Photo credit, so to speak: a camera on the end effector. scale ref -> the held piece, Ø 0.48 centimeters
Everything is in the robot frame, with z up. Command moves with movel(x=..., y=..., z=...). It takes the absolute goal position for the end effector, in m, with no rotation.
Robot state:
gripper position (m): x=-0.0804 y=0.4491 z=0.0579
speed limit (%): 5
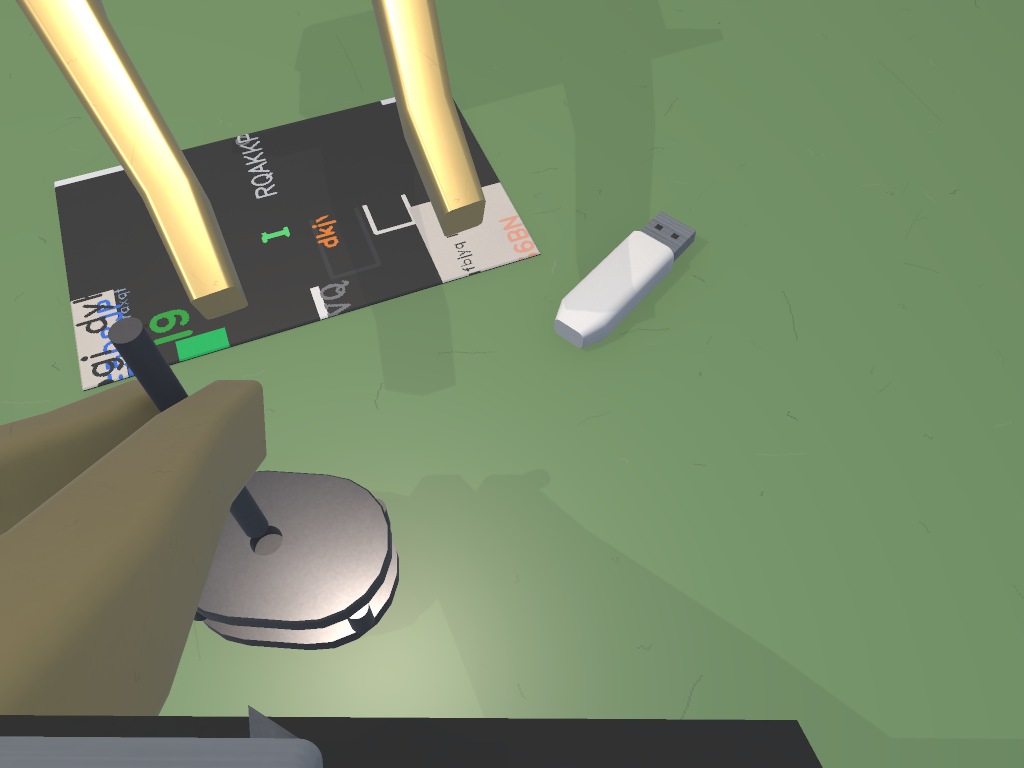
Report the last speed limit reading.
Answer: 5%
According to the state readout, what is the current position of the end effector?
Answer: x=-0.0804 y=0.4491 z=0.0579
